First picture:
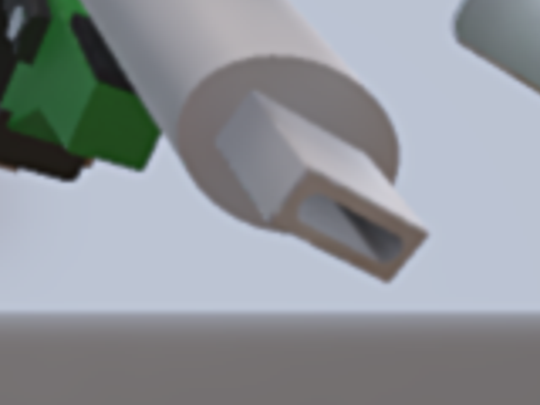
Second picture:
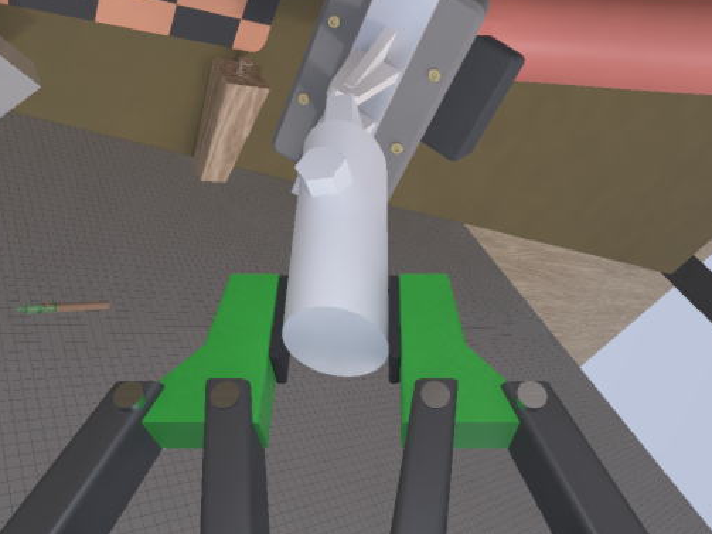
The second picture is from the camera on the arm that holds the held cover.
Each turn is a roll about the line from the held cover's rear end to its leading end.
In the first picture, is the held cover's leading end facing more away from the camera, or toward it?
toward
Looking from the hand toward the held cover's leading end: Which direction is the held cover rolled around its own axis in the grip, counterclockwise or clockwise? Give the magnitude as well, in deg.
counterclockwise, 11 degrees
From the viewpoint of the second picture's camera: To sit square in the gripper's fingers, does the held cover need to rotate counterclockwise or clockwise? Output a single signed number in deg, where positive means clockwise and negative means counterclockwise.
11
